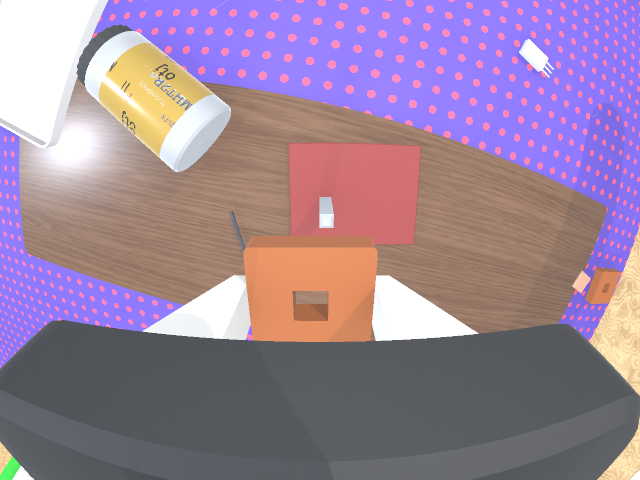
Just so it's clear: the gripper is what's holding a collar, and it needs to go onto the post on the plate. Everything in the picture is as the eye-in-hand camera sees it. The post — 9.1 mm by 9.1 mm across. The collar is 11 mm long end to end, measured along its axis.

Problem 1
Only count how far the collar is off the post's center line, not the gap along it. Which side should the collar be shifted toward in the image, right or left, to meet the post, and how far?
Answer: Right, 7.2 mm
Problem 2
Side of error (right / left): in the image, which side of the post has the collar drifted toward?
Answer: Left
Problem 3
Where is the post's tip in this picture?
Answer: (326, 222)
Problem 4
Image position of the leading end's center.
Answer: (311, 290)
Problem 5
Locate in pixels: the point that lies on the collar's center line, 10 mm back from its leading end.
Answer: (310, 304)
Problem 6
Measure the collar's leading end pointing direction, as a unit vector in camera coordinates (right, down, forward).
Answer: [0.00, -0.34, 0.94]
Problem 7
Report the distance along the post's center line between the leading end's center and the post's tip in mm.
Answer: 87.3 mm
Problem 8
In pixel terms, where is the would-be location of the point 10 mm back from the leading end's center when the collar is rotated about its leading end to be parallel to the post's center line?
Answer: (310, 304)
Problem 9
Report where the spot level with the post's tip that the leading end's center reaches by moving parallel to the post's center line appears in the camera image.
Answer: (314, 221)
